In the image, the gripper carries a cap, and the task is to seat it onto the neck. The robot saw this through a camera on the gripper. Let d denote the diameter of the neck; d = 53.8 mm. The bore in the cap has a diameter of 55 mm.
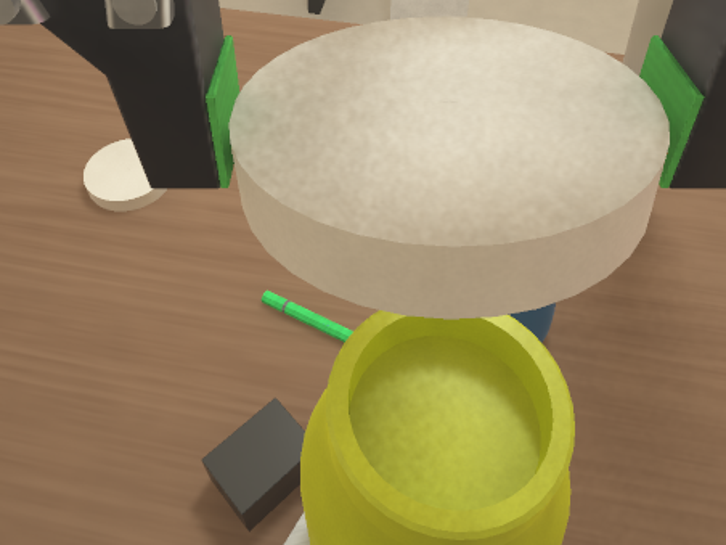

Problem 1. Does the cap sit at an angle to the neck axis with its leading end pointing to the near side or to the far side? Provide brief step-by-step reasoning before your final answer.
Leading end at [439, 167]
10 mm back along its center line: [440, 110]
If it were straight, that would be at [445, 119]
The difference has a component of 9.0 px to the far side
At about 4.87 px/mm, that's 9.0 / 4.87 = 1.8 mm
Its rear end leans asin(1.8 / 10) = 10° that way, so its leading end points to the near side
So: Near side

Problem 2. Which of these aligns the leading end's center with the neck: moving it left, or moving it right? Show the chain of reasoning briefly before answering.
Leading end at [439, 167], neck at [449, 399]
Gap along the axis ≈ 67.3 mm
Pushed straight on, it lands at [411, 369]
Its miss has a component of 43.2 px left
Scale that way ≈ 4.61 px/mm
Offset = 43.2 / 4.61 = 9.4 mm
So: Right

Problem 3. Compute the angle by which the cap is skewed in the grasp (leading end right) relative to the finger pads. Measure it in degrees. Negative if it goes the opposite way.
3

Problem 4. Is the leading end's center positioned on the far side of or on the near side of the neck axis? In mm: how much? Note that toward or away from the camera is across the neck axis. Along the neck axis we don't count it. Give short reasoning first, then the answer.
Leading end at [439, 167], neck at [449, 399]
Gap along the axis ≈ 67.3 mm
Pushed straight on, it lands at [411, 369]
Its miss has a component of 19.8 px to the far side
Scale that way ≈ 4.3 px/mm
Offset = 19.8 / 4.3 = 4.6 mm
So: 4.6 mm to the far side

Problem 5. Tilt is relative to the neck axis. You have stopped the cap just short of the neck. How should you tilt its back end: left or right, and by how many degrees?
Right, 6°

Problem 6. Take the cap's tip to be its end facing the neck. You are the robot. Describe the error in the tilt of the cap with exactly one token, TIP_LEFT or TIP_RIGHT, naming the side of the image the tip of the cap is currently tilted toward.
TIP_RIGHT
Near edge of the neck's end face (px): [428, 527]
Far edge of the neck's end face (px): [466, 299]
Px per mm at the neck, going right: 4.7
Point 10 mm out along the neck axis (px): [454, 379]
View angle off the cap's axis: 54°
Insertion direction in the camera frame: [0.00, 0.68, 0.73]
